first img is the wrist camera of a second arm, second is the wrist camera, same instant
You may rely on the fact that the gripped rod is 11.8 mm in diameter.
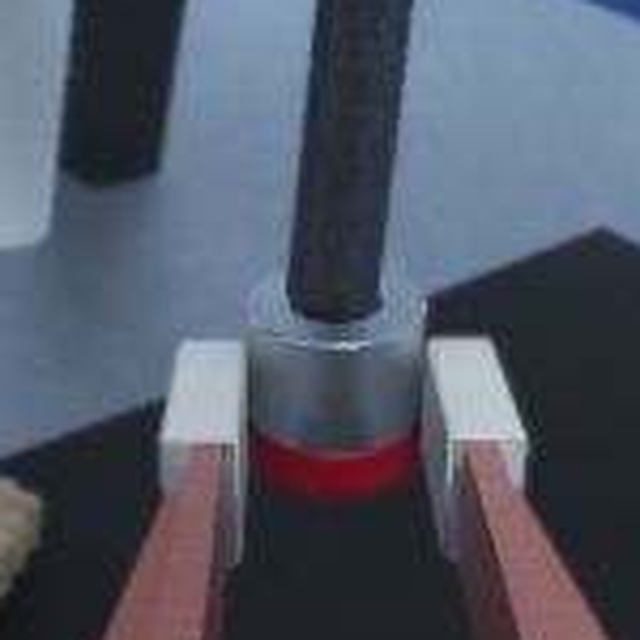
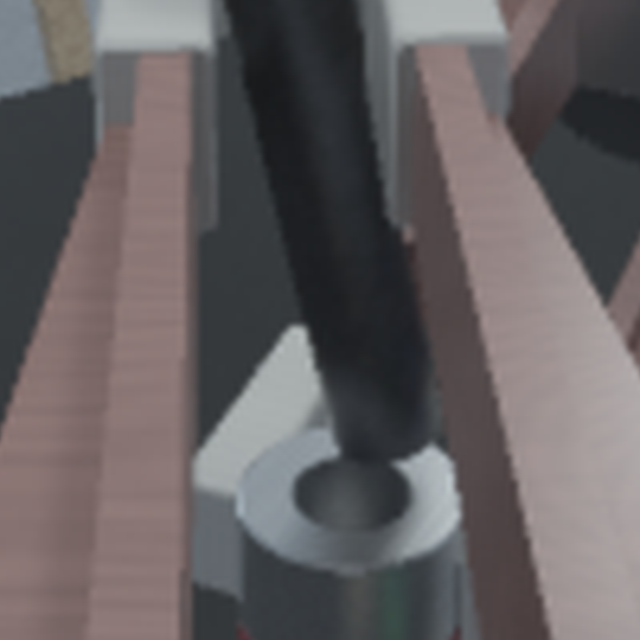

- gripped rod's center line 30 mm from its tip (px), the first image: [358, 59]
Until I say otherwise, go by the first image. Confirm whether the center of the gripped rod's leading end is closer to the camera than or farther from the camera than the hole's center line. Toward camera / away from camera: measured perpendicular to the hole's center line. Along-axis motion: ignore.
closer
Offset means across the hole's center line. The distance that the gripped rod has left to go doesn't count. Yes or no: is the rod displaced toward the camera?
Yes
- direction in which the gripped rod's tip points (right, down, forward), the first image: [-0.10, 0.96, 0.25]
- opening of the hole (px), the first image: [335, 301]
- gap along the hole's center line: 4.3 mm
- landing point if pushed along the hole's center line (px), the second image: [385, 456]
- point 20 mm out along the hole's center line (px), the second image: [354, 339]
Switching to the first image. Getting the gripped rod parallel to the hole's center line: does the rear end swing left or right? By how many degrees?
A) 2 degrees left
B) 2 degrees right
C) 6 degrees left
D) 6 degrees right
C
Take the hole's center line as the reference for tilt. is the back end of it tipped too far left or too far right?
right
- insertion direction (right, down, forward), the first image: [0.02, 0.91, 0.42]
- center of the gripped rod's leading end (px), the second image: [386, 425]
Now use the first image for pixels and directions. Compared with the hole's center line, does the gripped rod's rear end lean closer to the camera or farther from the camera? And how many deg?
farther, 11 degrees
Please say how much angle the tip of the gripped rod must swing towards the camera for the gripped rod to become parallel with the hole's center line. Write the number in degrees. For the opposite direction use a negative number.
-11
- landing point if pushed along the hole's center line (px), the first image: [331, 326]
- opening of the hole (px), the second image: [352, 492]
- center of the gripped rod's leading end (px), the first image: [331, 295]
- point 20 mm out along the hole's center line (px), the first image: [335, 159]
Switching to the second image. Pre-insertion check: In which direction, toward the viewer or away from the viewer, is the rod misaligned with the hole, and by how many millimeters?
Away from the viewer, 6.1 mm
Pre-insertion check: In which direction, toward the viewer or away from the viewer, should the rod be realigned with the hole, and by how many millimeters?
Toward the viewer, 6.1 mm
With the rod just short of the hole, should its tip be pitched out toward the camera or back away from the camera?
Out toward the camera
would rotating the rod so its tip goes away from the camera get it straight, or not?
no
